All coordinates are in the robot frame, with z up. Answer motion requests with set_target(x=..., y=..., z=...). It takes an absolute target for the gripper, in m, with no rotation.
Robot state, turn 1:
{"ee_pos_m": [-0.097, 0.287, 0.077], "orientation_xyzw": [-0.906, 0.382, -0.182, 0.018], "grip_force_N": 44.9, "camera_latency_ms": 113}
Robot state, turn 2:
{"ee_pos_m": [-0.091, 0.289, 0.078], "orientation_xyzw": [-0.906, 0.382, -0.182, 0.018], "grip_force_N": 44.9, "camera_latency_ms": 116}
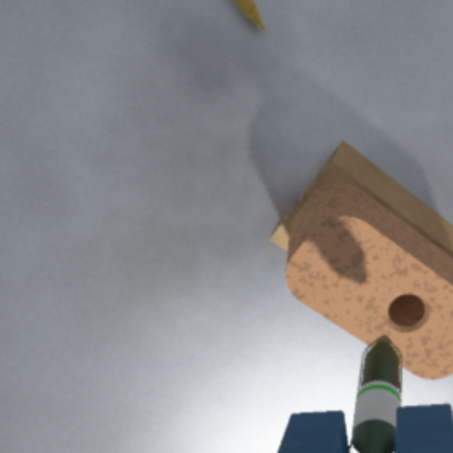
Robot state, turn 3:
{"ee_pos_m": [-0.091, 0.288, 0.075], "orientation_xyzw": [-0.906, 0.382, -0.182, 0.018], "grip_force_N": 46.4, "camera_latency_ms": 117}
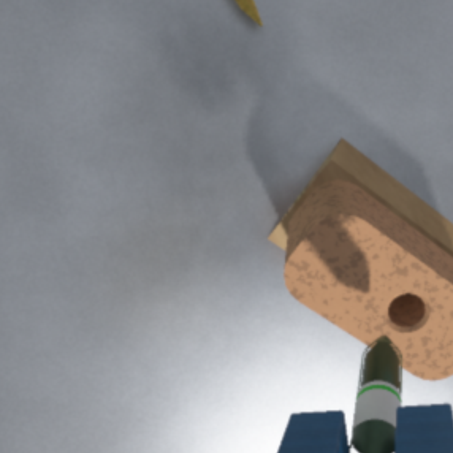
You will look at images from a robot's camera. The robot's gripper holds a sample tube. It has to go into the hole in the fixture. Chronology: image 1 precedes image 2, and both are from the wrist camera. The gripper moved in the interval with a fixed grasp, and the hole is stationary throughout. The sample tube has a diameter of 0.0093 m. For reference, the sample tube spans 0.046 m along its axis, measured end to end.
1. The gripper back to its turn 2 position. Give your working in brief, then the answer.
Now at [-0.091, 0.288, 0.075]
Move by [0.000, 0.001, 0.003]
x: -0.091 + 0.000 = -0.091
y: 0.288 + 0.001 = 0.289
z: 0.075 + 0.003 = 0.078
Answer: set_target(x=-0.091, y=0.289, z=0.078)
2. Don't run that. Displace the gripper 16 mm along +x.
set_target(x=-0.075, y=0.288, z=0.075)
